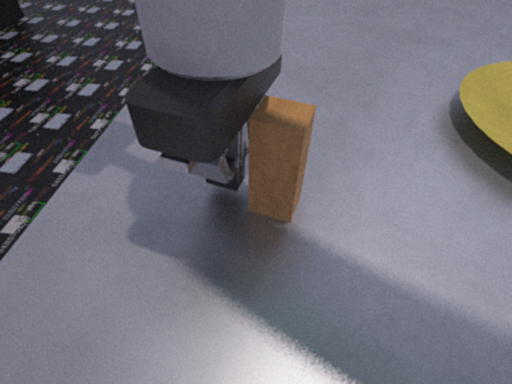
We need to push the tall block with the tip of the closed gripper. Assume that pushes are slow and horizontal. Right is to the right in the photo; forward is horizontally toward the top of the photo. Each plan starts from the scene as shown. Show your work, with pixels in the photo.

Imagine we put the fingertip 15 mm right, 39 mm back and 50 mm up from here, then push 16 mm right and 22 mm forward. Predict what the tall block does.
Center of mass: [278, 163]
Path: [246, 163] to [276, 136]
The push is 58 mm up, and the edge of the base is 13 mm past the center of mass.
Tipping takes table friction over about 0.2, and most tables have more.
Answer: It starts to tip over.

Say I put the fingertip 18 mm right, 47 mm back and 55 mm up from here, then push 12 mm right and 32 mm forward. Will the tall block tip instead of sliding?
Center of mass: [278, 163]
Path: [251, 166] to [274, 126]
The push is 63 mm up, and the edge of the base is 13 mm past the center of mass.
Tipping takes table friction over about 0.2, and most tables have more.
Answer: Yes.

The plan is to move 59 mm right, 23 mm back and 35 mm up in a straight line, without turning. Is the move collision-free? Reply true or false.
Path of the gripper's tip: [225, 180] to [326, 165]
Height above the table: 8 mm to 43 mm
After 1 mm, the body of the gripper hits the tall block at [248, 119].
Answer: false

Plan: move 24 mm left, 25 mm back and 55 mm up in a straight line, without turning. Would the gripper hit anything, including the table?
Path of the gripper's tip: [225, 180] to [168, 137]
Height above the table: 8 mm to 63 mm
Nothing is in the way.
Answer: No

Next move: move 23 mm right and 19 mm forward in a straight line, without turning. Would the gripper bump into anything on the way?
Path of the gripper's tip: [225, 180] to [259, 162]
Height above the table: 8 mm to 8 mm
After 1 mm, the body of the gripper hits the tall block at [265, 95].
Answer: Yes.
